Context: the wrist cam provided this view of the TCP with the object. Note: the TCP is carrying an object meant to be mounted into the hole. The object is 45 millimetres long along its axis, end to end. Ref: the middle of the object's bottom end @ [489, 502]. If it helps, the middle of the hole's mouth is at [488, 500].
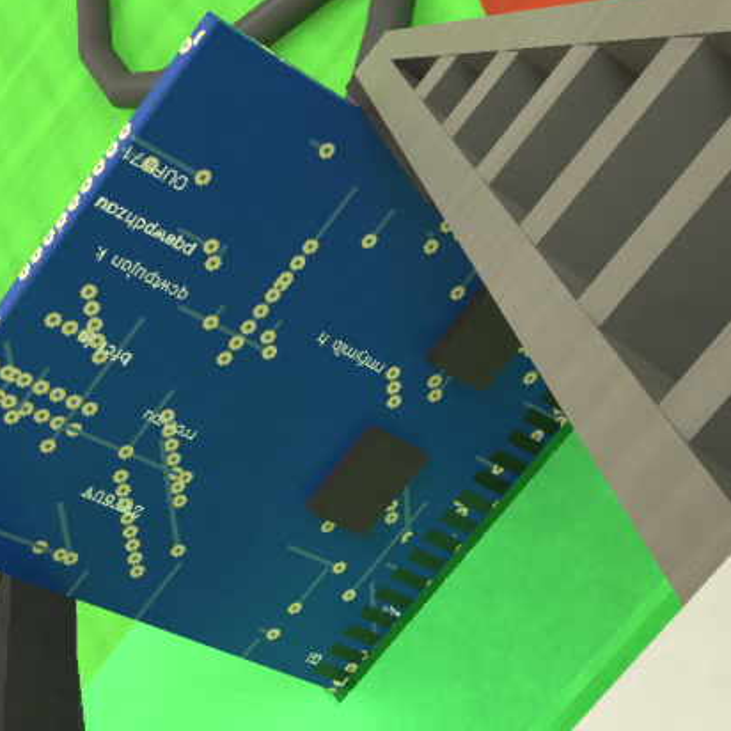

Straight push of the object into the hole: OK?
Yes. It's lined up and straight, so slide it straight in.
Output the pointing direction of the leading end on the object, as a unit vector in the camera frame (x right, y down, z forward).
[0.75, 0.37, 0.55]
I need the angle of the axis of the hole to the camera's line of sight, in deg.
43 deg
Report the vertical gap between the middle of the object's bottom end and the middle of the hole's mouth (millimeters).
0.2 mm
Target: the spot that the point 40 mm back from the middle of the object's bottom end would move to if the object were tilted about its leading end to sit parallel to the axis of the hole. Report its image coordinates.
[91, 309]
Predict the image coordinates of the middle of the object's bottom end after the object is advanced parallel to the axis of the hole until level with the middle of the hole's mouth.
[491, 502]
